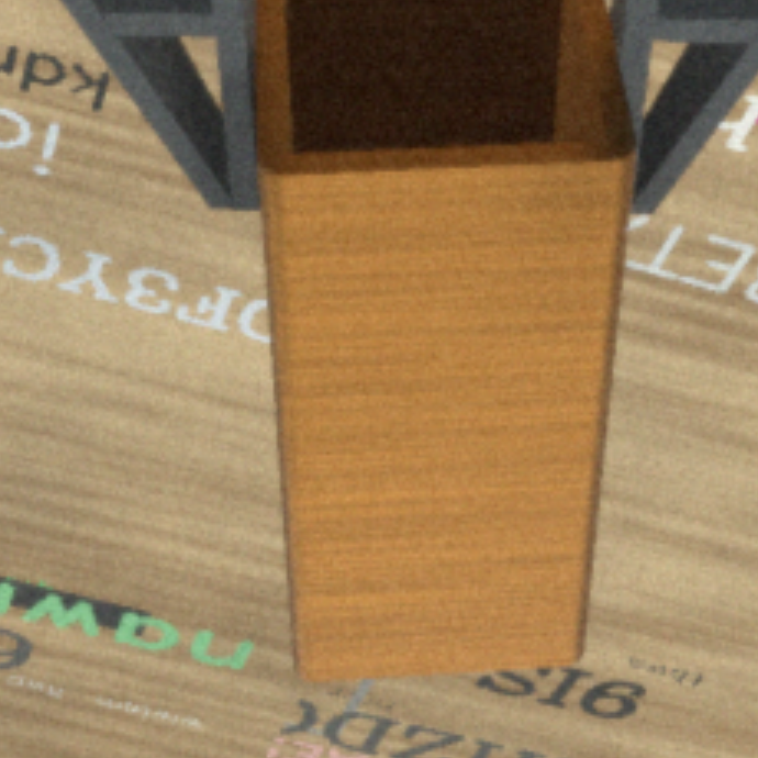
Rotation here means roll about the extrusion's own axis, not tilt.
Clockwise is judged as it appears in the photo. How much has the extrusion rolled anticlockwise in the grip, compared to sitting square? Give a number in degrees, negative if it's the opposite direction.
+5
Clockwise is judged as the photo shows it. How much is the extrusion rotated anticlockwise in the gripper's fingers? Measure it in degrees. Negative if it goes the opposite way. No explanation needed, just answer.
+5
